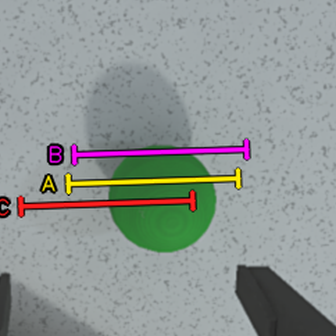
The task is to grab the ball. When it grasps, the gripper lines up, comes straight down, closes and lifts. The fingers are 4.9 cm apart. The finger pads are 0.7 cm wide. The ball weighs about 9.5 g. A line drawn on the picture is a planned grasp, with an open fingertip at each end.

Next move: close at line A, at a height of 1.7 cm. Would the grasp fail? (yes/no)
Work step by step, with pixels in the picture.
Open fingertips: (68, 183) and (238, 178)
Way in: clear.
The fingers overlap it by 1.4 cm from their tips.
Width at the pads: 2.9 cm
Once gripped, the pads press on it about 20° from head-on.
Weight: about 9.5 g
Center of mass: (161, 197), 0.6 cm horizontally from the middle of where it's gripped
The pads can hold that.
Answer: no
